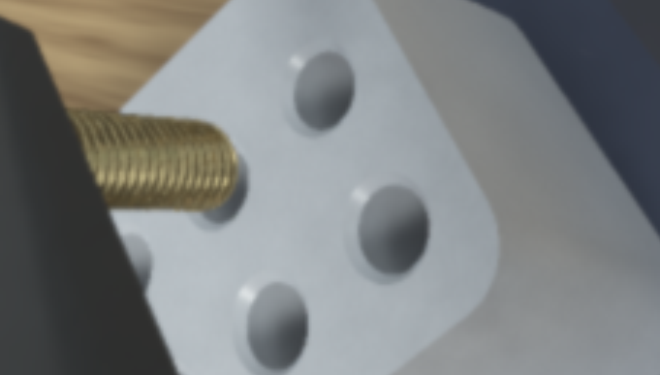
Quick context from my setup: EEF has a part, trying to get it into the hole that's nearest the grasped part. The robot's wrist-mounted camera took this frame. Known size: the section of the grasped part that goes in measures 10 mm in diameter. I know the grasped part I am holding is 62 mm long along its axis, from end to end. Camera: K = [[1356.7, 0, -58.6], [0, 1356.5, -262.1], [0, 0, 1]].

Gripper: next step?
Tilt the part's tail end 8° toward the top of the picture and 17° away from the viewer, pivoting on its tip. Shift the part 1 mm toward the viewer. Then guide it straight in.
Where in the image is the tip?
(202, 165)
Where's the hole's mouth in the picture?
(385, 226)
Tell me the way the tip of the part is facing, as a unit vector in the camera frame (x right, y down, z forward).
[0.68, 0.25, 0.70]
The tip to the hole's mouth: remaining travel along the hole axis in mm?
30 mm
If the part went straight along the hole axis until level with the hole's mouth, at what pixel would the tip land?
(381, 223)
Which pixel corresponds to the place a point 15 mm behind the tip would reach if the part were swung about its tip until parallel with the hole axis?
(98, 131)
